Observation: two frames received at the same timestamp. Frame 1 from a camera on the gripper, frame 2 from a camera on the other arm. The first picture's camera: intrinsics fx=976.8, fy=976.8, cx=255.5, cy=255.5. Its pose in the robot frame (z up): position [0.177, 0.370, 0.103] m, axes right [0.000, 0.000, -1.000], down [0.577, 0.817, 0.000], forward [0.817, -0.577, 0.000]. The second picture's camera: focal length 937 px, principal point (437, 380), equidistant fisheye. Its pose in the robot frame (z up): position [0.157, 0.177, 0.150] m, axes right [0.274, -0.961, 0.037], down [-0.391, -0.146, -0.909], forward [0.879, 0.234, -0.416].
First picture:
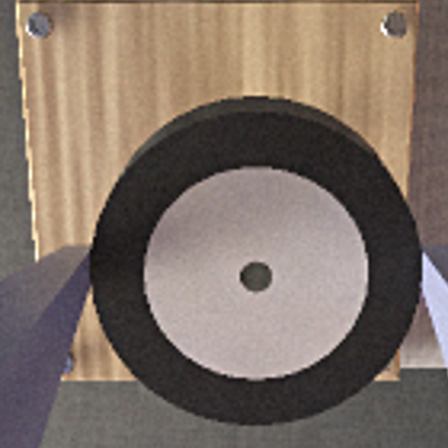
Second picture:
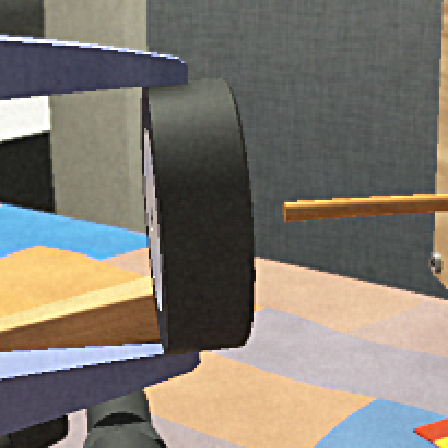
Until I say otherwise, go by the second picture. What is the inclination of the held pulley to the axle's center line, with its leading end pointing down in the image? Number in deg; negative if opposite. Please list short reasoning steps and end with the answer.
Leading end at (231, 212)
10 mm back along its center line: (183, 217)
If it were straight, that would be at (183, 216)
The difference has a component of 0.6 px down in the image
At about 4.9 px/mm, that's 0.6 / 4.9 = 0.1 mm
Its tail end leans asin(0.1 / 10) = 1° that way, so its leading end points up in the image
=> -1
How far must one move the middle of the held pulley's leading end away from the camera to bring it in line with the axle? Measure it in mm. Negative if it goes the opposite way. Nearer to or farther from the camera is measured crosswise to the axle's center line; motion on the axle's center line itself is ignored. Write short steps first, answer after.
The second picture: leading end at (231, 212), axle at (284, 212)
The first picture: leading end at (255, 247), axle at (257, 223)
Let g be the gap along the axis, d the offset away from the second picture's camera, and s the offset downward in the second picture
s ≈ -0.6 mm
In the second picture it looks 10.9 mm out along the axis: 0.98 g + 0.18 d = 10.9
In the first picture it looks 4.2 mm out along the axis: 0.3 g + 0.93 d - 0.23 s = 4.2
Solving: g = 11.0 mm, d = 0.8 mm
=> -0.8
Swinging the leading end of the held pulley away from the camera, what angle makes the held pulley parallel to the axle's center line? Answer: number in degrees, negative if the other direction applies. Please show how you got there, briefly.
If it were straight, the held pulley would be seen about 83° from end-on
It's seen about 82° from end-on
Its tail end leans 83 - 82 = 1° towards the camera, so its leading end points away from the camera
=> -1
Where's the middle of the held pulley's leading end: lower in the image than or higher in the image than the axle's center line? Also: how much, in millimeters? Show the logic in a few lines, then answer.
Leading end at (231, 212), axle at (284, 212)
Gap along the axis ≈ 10.9 mm
Pushed straight on, it lands at (284, 209)
Its miss has a component of 3.1 px up in the image
Scale that way ≈ 4.81 px/mm
Offset = 3.1 / 4.81 = 0.6 mm
=> 0.6 mm higher
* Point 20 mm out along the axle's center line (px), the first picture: (257, 258)
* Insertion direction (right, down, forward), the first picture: [0.00, -0.33, 0.94]
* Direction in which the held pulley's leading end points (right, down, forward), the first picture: [-0.01, -0.31, 0.95]
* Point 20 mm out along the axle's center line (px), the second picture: (188, 219)
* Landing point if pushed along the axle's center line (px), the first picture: (255, 228)
